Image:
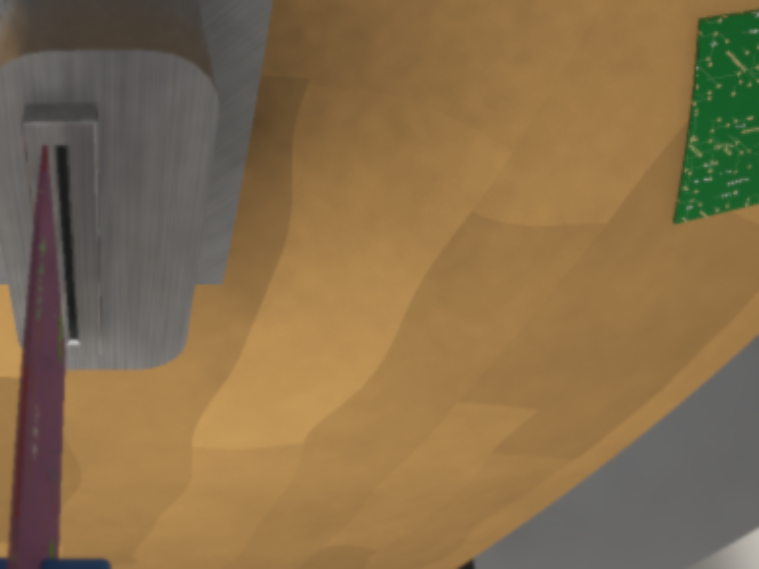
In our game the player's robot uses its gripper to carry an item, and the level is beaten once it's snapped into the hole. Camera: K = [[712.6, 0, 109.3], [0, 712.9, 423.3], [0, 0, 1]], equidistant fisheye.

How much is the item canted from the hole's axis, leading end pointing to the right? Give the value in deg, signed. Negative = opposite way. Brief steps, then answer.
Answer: Leading end at [55, 266]
50 mm back along its center line: [41, 544]
If it were straight, that would be at [41, 544]
The difference has a component of 0.0 px to the left
At about 7.3 px/mm, that's 0.0 / 7.3 = 0.0 mm
Its tail end leans asin(0.0 / 50) = 0° that way
Answer: 0
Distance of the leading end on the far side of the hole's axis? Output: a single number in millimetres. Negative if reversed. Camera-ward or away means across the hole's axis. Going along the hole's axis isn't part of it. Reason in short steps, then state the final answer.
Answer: Leading end at [55, 266], hole at [67, 259]
Gap along the axis ≈ 10.2 mm
Pushed straight in, it lands at [58, 225]
Its miss has a component of 33.4 px nearer to the camera
Scale that way ≈ 3.68 px/mm
Offset = 33.4 / 3.68 = 9.1 mm
Answer: -9.1
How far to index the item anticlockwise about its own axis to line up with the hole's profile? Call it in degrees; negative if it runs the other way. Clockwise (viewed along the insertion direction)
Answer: 0
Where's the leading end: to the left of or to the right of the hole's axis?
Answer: Left
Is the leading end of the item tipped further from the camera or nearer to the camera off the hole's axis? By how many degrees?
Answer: 0°
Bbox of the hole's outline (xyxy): [55, 150, 77, 341]
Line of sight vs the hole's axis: 47°
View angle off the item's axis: 48°
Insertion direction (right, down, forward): [0.00, -0.87, 0.49]
